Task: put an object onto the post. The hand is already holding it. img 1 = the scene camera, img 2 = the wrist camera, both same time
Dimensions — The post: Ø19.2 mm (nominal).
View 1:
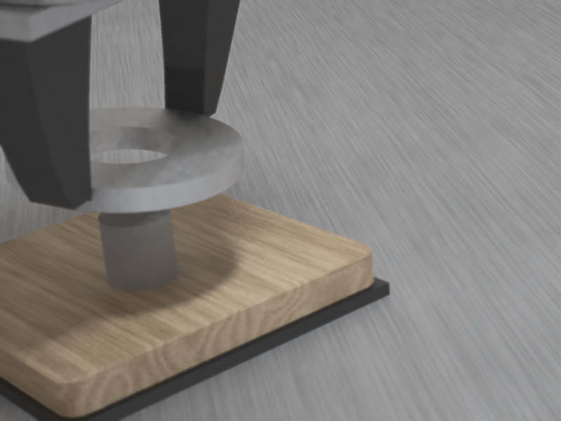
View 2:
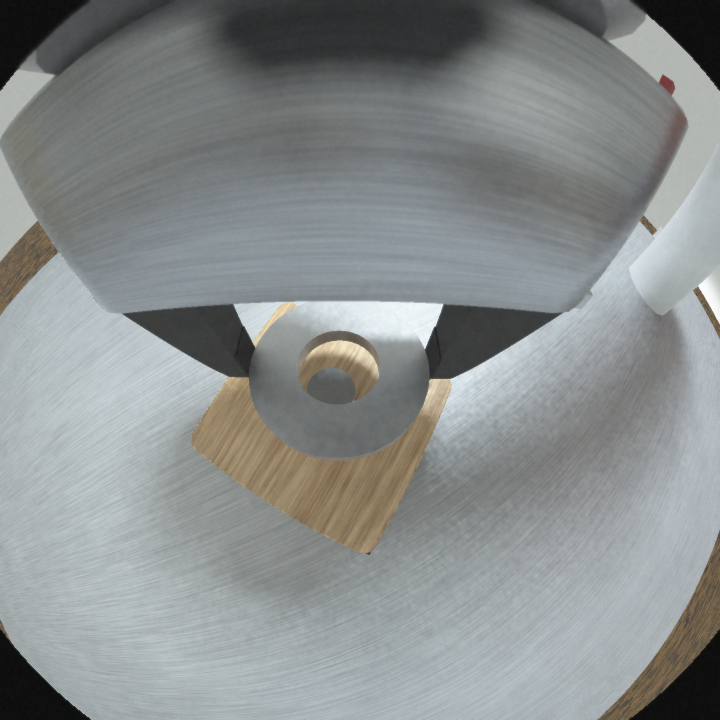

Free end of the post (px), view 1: (134, 213)
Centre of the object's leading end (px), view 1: (125, 167)
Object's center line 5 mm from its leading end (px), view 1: (125, 149)
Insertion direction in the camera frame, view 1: [0.09, 0.93, 0.36]
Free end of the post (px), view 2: (331, 390)
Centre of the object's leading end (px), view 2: (338, 373)
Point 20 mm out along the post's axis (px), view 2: (327, 371)
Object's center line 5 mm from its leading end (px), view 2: (338, 366)
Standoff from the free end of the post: 14.2 mm
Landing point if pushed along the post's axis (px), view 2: (340, 386)
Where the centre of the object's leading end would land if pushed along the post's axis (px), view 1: (133, 219)
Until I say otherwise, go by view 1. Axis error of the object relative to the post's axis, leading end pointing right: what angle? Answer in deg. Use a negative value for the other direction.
-6
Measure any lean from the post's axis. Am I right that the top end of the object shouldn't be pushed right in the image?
Yes
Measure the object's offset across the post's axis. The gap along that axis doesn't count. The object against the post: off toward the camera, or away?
toward the camera
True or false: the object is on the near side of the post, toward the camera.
True
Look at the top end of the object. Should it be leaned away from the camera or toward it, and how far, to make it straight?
Away from the camera, 3 degrees
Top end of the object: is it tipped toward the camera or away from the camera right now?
toward
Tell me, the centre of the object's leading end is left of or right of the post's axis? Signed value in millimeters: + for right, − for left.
-0.5
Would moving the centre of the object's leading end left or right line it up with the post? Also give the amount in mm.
Right, 0.5 mm
